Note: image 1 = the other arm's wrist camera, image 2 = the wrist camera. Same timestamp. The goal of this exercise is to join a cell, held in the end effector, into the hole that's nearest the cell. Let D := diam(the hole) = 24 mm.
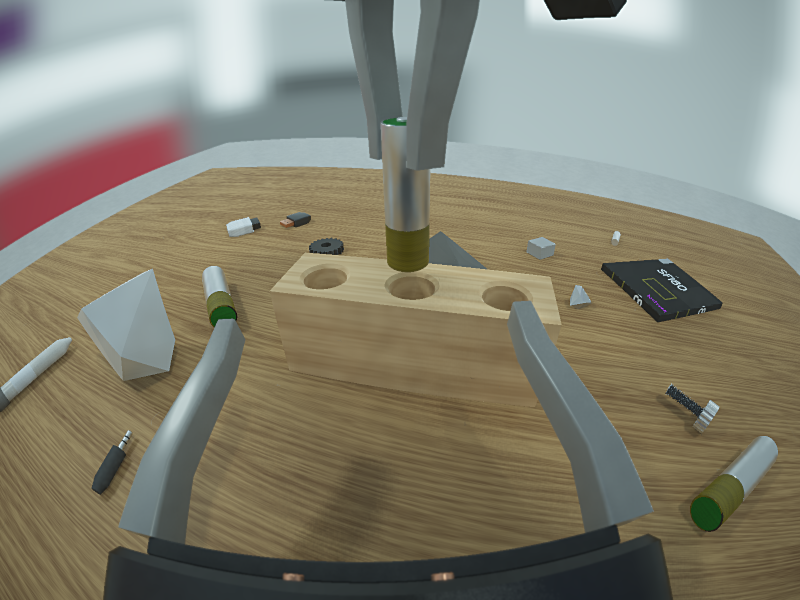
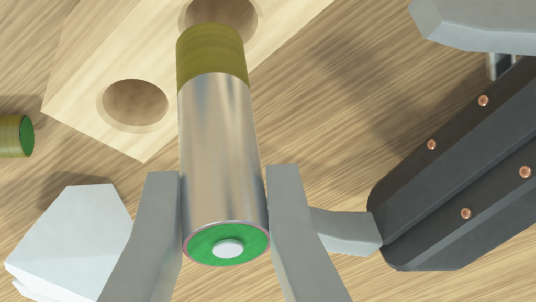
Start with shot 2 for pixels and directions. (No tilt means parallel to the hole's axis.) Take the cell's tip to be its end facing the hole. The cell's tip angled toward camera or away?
toward

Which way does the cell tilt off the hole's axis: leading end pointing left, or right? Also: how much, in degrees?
left, 3 deg

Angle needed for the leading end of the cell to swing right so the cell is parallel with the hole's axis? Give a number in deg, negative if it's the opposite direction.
3
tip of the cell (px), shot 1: [407, 261]
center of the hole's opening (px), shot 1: [412, 284]
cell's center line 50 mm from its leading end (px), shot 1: [406, 165]
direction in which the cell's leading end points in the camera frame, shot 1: [0.02, 0.79, 0.61]
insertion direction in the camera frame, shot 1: [0.01, 0.83, 0.55]
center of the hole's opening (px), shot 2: [221, 25]
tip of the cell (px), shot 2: [209, 48]
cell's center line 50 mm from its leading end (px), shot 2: [221, 177]
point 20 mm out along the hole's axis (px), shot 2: [222, 65]
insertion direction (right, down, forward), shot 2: [-0.08, -0.74, 0.67]
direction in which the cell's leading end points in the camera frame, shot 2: [-0.12, -0.77, 0.63]
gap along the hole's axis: 11.6 mm
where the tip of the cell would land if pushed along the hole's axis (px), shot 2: [209, 25]
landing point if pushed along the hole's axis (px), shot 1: [407, 281]
